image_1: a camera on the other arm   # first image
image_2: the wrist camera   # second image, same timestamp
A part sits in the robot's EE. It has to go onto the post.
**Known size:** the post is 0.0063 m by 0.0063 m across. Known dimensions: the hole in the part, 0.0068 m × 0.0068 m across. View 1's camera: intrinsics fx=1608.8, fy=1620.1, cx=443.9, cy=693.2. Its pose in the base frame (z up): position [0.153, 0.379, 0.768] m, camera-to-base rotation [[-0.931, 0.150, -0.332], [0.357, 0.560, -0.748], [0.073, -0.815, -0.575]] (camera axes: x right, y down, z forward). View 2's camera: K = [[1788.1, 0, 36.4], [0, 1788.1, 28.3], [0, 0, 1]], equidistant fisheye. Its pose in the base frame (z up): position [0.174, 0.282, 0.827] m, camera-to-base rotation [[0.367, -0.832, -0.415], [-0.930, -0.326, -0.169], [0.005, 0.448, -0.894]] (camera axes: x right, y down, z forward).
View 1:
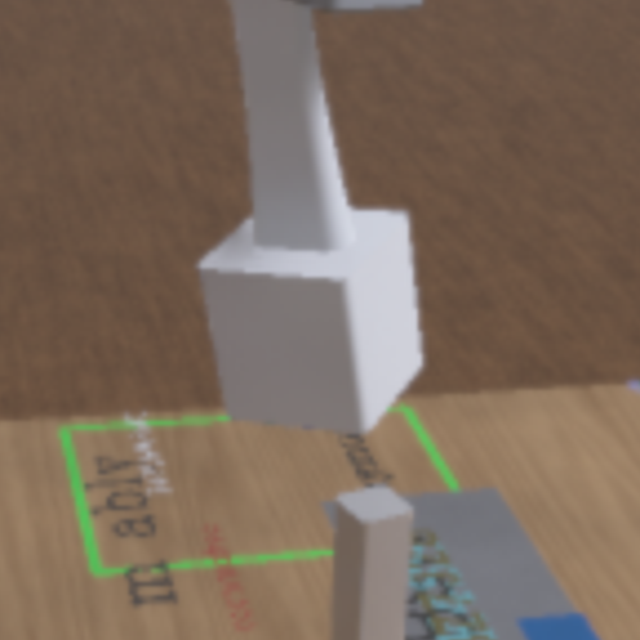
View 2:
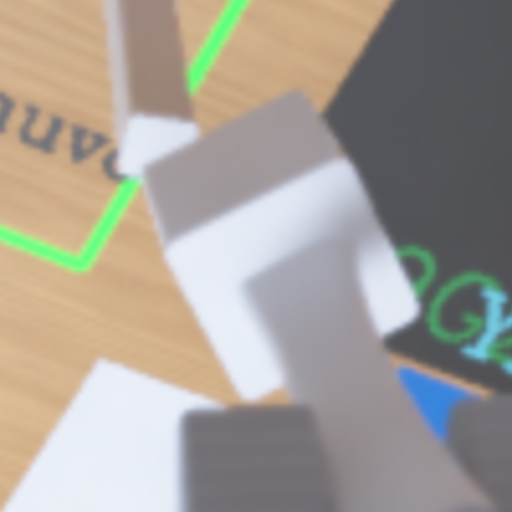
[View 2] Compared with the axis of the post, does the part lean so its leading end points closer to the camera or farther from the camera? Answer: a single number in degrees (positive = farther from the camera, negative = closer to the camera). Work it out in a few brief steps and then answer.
If it were straight, the part would be seen about 33° from end-on
It's seen about 26° from end-on
Its tail end leans 33 - 26 = 7° closer to the camera, so its leading end points farther from the camera
Final answer: 7

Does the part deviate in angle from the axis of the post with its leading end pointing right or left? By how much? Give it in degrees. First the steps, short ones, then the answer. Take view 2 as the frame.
Leading end at (256, 200)
30 mm back along its center line: (335, 368)
If it were straight, that would be at (301, 421)
The difference has a component of 41.6 px right
At about 13.97 px/mm, that's 41.6 / 13.97 = 3.0 mm
Its tail end leans asin(3.0 / 30) = 6° that way, so its leading end points left
Final answer: Left, 6 deg

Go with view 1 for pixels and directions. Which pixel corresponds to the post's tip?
(374, 503)

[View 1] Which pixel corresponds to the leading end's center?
(326, 391)

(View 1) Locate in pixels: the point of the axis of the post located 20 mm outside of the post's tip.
(384, 318)

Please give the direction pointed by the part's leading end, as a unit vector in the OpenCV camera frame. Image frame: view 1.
[0.08, 0.79, 0.61]

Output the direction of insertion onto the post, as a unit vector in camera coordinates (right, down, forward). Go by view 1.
[-0.07, 0.81, 0.57]

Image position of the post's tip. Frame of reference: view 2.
(158, 149)

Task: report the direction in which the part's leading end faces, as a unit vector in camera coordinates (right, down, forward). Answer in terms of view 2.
[-0.08, -0.31, 0.95]

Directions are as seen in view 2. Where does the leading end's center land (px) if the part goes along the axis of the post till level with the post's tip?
(244, 144)

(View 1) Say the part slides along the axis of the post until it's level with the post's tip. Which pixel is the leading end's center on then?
(323, 474)

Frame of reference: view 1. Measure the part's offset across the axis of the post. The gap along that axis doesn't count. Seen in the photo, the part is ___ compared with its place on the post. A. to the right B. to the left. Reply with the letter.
B

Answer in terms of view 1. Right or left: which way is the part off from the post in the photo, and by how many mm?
Left, 5.4 mm
